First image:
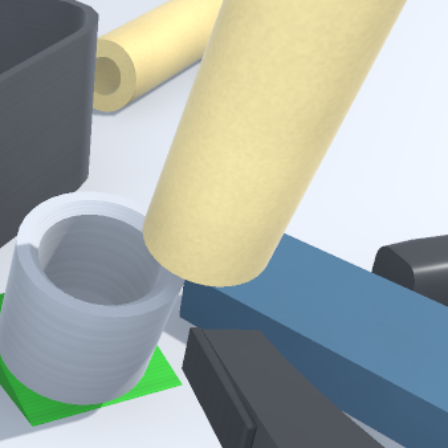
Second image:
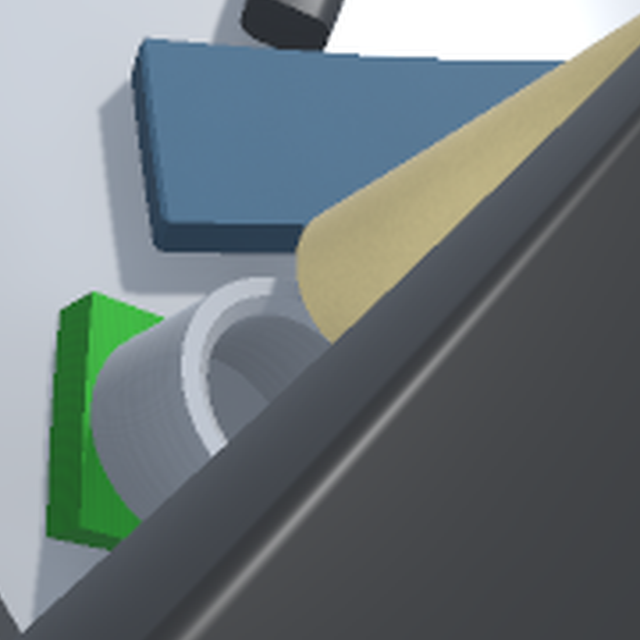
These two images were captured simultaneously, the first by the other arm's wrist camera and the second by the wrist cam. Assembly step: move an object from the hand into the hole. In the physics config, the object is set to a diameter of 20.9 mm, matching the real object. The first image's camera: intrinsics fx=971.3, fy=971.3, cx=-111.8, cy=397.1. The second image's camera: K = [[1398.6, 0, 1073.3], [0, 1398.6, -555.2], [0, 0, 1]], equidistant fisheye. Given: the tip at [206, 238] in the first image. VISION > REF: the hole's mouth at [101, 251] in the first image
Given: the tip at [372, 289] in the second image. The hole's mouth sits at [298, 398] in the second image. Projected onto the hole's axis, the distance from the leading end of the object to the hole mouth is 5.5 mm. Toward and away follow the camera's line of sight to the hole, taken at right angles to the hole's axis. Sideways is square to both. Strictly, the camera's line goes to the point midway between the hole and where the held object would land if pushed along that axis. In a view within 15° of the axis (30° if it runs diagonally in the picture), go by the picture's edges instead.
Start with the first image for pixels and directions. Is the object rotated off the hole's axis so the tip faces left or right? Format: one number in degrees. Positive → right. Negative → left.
0
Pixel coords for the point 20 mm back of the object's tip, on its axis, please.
[248, 142]
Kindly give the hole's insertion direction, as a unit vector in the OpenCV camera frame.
[-0.05, 0.57, 0.82]
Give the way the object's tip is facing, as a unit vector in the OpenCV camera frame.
[-0.05, 0.57, 0.82]
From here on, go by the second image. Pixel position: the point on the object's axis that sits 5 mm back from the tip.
[396, 277]
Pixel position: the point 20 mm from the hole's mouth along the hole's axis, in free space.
[396, 353]
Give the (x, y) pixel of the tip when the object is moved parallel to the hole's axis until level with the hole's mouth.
[347, 302]
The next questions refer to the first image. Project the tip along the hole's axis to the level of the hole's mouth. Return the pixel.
[195, 262]
